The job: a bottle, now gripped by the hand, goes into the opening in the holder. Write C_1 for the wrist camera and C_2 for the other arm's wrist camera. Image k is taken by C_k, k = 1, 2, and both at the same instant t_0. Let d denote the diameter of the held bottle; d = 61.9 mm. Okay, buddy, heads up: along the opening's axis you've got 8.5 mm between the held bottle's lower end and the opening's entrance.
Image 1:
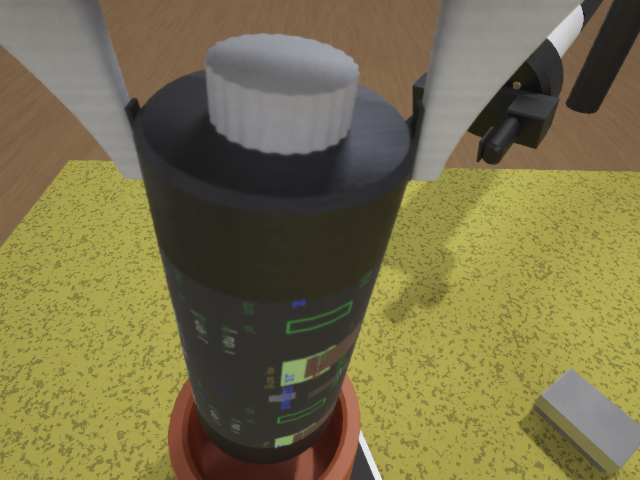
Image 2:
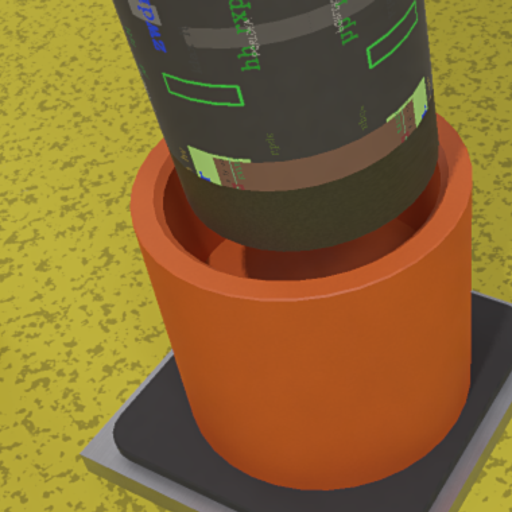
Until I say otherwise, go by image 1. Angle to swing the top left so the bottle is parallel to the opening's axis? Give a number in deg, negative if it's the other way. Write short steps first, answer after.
Lower end at (267, 391)
50 mm back along its center line: (270, 329)
If it were straight, that would be at (258, 329)
The difference has a component of 12.0 px right
At about 2.76 px/mm, that's 12.0 / 2.76 = 4.3 mm
Its top leans asin(4.3 / 50) = 5° that way, so its lower end points left
Final answer: 5
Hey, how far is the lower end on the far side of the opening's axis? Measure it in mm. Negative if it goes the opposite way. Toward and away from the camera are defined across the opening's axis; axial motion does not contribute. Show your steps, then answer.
Image 1: lower end at (267, 391), opening at (266, 414)
Image 2: lower end at (311, 163), opening at (300, 176)
Let g be the gap along the axis, d the offset away from image 1's camera, and s the offset to the right in image 1
s ≈ 2.2 mm
In image 1 it looks 9.3 mm out along the axis: 0.39 g + 0.92 d - 0.01 s = 9.3
In image 2 it looks 2.9 mm out along the axis: 0.78 g - 0.43 d - 0.45 s = 2.9
Solving: g = 8.6 mm, d = 6.5 mm
Final answer: 6.5
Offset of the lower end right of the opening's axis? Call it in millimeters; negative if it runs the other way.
2.2
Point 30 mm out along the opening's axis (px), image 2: (284, 74)
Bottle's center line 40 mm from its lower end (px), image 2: (278, 20)
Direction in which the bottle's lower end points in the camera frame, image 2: [0.14, 0.63, 0.76]
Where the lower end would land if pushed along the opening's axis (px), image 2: (315, 190)
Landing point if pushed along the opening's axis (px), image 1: (268, 399)
